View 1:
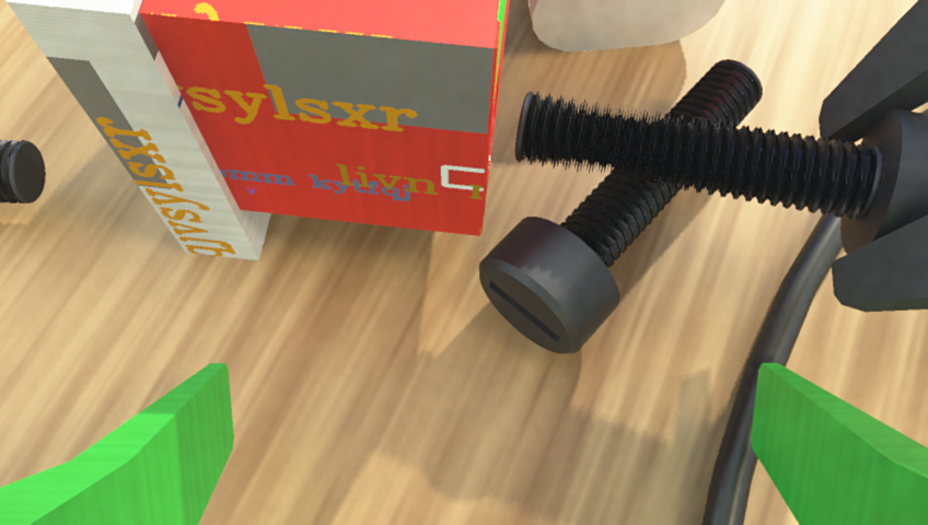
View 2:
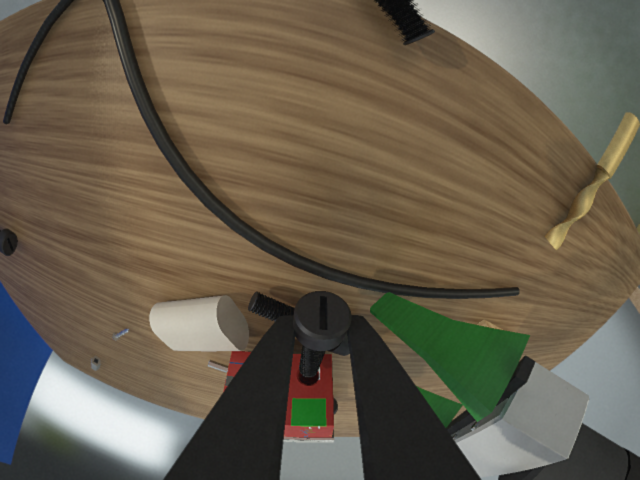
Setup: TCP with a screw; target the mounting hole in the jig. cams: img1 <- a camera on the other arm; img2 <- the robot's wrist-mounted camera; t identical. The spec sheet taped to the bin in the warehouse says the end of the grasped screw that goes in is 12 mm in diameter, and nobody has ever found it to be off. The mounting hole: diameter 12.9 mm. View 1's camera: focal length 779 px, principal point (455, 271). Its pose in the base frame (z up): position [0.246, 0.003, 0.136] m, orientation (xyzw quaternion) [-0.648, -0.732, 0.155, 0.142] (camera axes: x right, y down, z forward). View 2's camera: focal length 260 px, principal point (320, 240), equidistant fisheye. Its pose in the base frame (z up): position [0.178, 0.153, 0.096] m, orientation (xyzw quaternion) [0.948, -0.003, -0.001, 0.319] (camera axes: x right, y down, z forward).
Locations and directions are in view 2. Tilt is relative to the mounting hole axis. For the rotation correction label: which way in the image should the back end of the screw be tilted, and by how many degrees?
Left, 7°

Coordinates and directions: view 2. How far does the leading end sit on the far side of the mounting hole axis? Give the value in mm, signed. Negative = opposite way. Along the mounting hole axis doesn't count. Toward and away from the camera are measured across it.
2

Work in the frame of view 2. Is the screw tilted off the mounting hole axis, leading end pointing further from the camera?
yes
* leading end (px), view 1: (522, 126)
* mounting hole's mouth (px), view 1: (494, 116)
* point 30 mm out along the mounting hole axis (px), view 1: (681, 135)
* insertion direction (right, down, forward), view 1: [-0.99, -0.11, 0.04]
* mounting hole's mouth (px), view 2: (308, 374)
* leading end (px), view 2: (308, 368)
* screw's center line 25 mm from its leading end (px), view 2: (312, 352)
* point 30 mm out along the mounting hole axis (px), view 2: (306, 352)
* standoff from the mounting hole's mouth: 5 mm
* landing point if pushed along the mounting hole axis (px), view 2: (308, 371)
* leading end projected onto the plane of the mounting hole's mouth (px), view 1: (493, 123)

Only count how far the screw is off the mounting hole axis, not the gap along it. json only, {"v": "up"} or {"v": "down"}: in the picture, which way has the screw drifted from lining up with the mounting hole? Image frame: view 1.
{"v": "down"}

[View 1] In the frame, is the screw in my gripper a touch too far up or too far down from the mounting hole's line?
down

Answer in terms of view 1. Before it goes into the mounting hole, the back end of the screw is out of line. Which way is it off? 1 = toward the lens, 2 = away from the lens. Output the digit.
1

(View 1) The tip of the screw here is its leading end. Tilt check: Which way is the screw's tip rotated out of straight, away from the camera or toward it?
The tip is rotated 8° away from the camera.
